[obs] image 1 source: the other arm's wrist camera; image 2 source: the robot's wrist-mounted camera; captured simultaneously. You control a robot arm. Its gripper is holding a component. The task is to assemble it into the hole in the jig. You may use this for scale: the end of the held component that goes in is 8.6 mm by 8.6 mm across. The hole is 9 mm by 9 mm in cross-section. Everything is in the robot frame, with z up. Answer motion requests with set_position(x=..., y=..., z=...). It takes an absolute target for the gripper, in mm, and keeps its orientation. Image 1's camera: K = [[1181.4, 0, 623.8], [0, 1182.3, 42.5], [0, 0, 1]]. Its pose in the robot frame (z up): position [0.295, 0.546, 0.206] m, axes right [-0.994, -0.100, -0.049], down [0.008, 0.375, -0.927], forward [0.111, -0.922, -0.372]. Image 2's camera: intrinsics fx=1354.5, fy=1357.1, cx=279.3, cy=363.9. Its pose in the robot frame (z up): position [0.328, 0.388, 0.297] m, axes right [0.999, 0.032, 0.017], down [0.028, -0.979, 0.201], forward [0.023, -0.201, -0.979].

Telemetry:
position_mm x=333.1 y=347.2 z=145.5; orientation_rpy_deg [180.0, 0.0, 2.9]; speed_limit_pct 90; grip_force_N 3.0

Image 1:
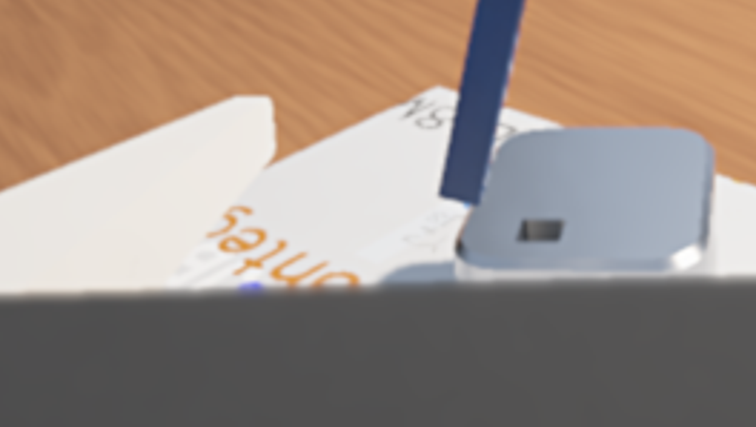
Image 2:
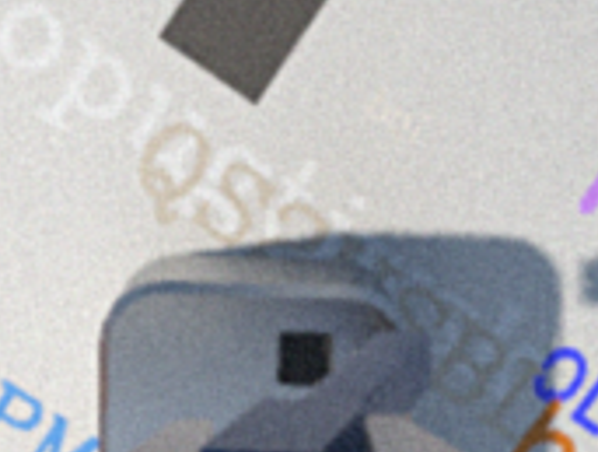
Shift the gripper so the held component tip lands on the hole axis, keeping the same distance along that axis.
set_position(x=318.5, y=344.8, z=145.5)

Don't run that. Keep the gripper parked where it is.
set_position(x=333.1, y=347.2, z=145.5)
